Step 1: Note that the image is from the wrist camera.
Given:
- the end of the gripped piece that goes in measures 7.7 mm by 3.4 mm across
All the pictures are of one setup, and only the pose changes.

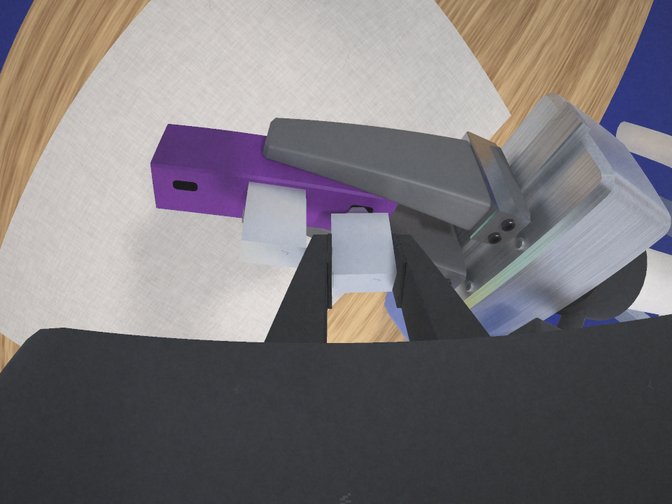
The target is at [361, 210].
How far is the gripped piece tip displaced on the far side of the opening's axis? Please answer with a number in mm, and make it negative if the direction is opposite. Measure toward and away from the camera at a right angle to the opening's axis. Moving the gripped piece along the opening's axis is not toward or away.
-0.8
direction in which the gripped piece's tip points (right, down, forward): [-0.03, -0.83, 0.56]

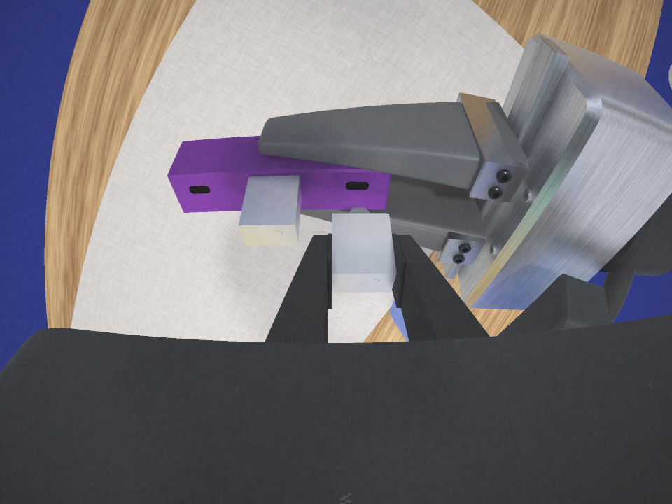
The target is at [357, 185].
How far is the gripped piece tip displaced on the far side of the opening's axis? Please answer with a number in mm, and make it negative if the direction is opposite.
0.0
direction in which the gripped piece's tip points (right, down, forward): [-0.01, -0.83, 0.56]

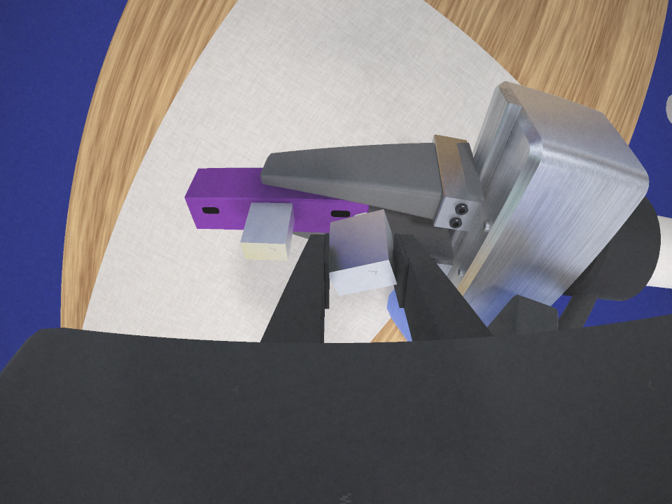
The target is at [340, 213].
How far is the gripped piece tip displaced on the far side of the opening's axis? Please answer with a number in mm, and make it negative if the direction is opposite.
-22.0
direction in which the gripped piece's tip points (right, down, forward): [0.04, -0.71, 0.70]

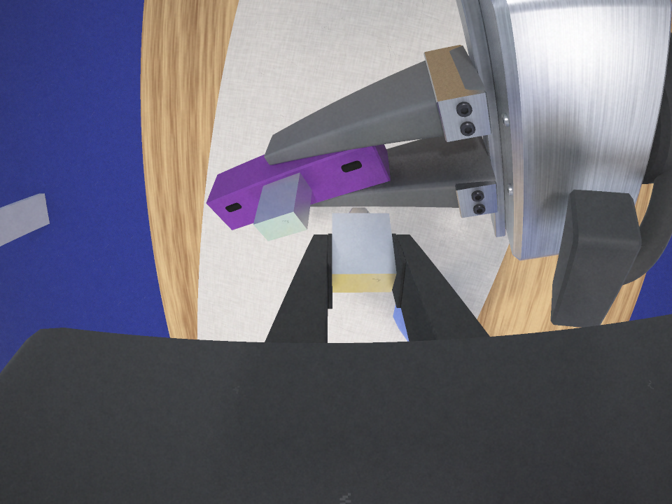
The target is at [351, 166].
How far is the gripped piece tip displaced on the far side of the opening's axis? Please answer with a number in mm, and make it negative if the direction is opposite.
-2.9
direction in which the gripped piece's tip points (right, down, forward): [-0.01, -0.83, 0.56]

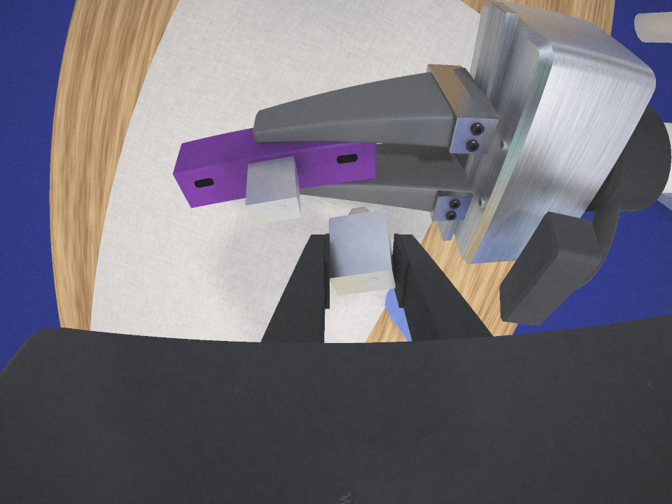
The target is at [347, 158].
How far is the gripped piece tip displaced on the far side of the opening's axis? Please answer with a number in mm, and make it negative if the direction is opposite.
-1.3
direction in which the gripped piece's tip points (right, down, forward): [-0.01, -0.83, 0.56]

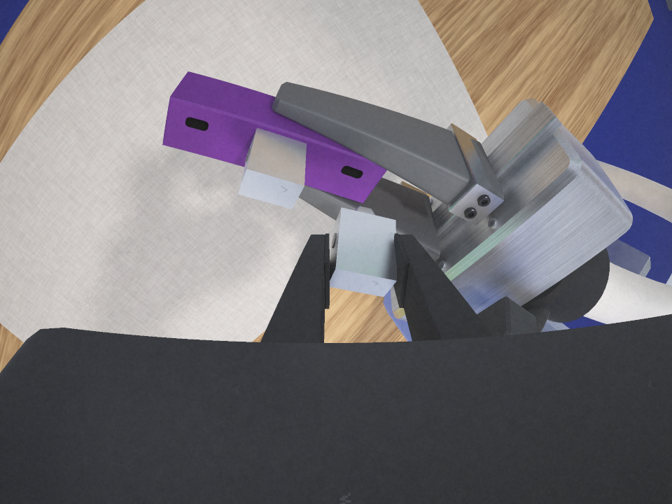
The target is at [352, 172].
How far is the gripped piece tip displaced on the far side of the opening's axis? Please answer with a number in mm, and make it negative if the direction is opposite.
1.3
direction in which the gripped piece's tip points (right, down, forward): [0.08, -0.83, 0.55]

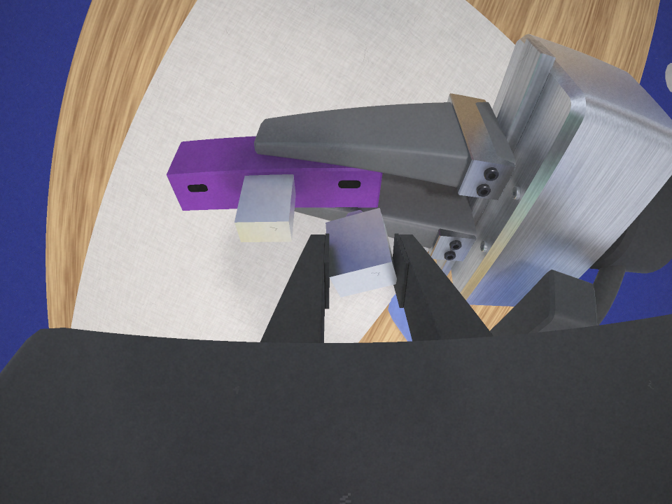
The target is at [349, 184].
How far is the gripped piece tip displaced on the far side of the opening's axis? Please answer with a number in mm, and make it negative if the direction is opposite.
-0.6
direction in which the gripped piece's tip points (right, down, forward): [-0.07, -0.75, 0.65]

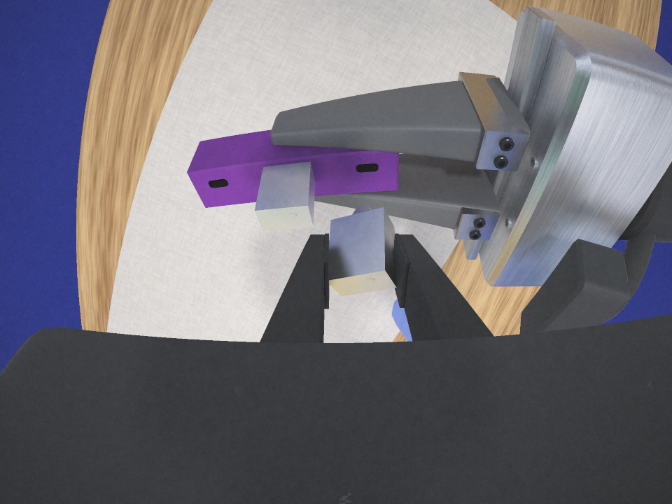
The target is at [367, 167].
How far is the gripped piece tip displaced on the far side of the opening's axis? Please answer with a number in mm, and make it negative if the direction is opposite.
0.7
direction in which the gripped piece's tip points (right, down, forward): [0.06, -0.85, 0.53]
